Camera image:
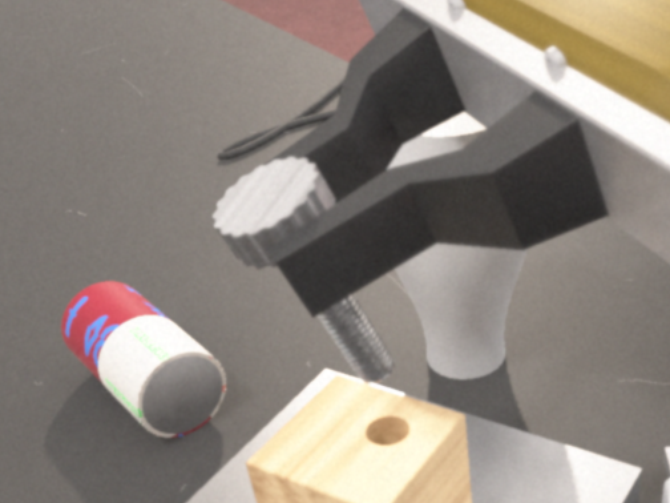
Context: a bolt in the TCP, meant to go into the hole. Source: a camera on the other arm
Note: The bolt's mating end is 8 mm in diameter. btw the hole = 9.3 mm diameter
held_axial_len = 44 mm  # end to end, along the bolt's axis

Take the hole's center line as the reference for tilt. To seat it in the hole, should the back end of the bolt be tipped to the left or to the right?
right

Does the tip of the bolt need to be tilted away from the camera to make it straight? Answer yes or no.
no

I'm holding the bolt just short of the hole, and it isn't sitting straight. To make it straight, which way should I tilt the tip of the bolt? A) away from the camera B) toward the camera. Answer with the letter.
B

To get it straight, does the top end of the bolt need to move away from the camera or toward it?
Away

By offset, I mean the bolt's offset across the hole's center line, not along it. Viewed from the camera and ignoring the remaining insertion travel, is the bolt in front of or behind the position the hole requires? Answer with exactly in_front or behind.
behind

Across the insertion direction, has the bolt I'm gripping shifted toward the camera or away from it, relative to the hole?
It has shifted away from the camera.
